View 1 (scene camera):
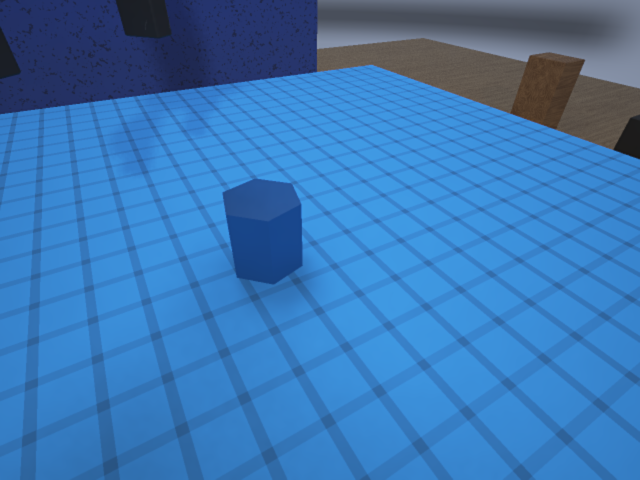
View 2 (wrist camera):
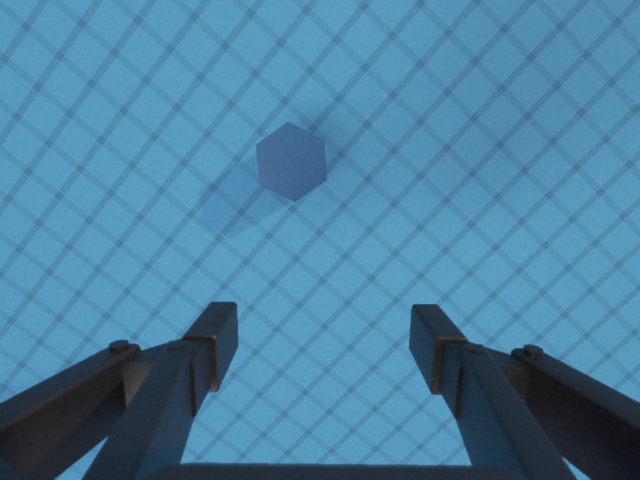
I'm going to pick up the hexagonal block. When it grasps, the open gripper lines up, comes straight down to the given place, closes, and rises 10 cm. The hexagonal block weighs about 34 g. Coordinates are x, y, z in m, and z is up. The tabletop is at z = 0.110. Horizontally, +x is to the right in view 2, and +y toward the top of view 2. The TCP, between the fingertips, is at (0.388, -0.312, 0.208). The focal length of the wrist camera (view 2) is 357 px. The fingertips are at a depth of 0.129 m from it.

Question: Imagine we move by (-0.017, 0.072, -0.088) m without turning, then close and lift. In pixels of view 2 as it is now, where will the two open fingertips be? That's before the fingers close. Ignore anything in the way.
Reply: (237, 138) and (347, 139)

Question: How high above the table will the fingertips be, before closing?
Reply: 0.010 m

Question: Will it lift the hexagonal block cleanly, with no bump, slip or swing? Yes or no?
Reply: Yes

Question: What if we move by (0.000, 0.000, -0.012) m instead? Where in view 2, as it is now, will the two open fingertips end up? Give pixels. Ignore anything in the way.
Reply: (245, 311) and (401, 313)

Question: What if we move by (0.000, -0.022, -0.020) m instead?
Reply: (250, 352) and (395, 354)

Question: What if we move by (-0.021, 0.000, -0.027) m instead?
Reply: (203, 298) and (345, 300)

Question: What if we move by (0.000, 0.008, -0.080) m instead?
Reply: (268, 252) and (375, 253)

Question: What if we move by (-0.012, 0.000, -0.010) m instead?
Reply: (211, 314) and (371, 316)

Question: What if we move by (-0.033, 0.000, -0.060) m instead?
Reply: (201, 276) and (319, 277)

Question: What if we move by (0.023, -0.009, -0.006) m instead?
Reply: (302, 341) and (464, 343)

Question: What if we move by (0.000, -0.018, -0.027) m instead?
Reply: (253, 337) and (392, 338)
